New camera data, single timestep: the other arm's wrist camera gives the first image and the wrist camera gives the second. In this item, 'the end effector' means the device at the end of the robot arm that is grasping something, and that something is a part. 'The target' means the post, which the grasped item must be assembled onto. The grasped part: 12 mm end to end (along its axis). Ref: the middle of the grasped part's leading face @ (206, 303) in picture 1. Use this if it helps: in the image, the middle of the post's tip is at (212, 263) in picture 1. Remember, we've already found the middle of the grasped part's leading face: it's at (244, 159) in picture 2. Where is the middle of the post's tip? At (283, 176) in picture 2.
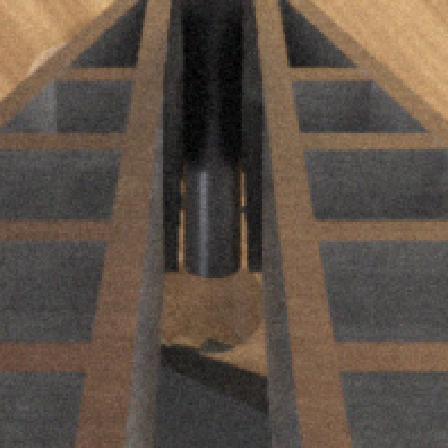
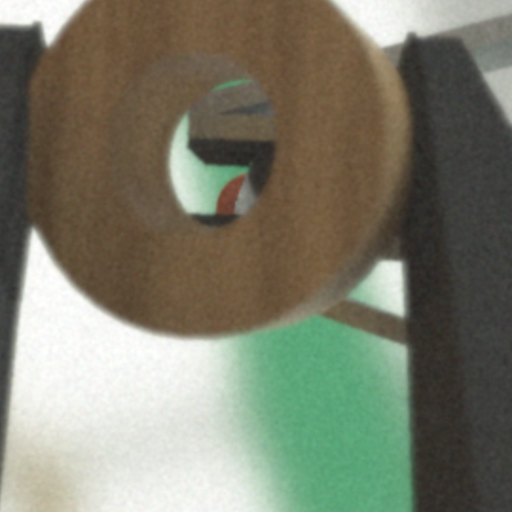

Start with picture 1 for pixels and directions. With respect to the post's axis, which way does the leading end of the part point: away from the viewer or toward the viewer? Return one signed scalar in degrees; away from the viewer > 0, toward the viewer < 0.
-21
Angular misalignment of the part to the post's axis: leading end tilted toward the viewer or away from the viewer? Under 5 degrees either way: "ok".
toward
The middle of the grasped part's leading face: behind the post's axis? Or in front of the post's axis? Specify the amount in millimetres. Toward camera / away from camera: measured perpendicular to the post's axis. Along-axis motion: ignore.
4 mm behind
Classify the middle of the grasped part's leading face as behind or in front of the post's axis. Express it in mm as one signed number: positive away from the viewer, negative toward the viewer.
4
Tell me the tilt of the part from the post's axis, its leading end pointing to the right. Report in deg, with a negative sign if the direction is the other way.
-1
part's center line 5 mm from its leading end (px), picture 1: (207, 334)
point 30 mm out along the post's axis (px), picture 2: (317, 136)
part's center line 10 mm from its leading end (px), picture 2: (200, 147)
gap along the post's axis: 7 mm
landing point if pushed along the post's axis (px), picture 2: (242, 166)
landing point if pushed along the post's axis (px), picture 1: (206, 247)
